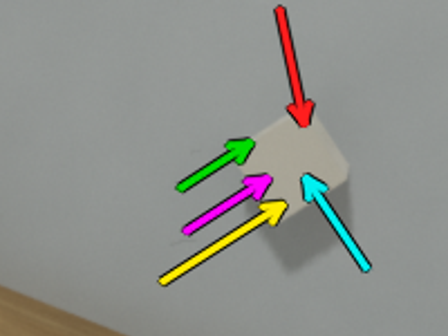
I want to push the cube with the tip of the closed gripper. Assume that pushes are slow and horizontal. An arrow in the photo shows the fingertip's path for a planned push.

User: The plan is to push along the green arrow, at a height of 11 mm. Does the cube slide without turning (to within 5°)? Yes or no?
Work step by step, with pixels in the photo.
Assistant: The push goes from [180, 187] to [249, 143].
In the photo, it goes mostly right.
The center of mass is at [292, 160].
The push's line passes above the center of mass.
Pushing right, above the center of mass, turns it clockwise.
Answer: No
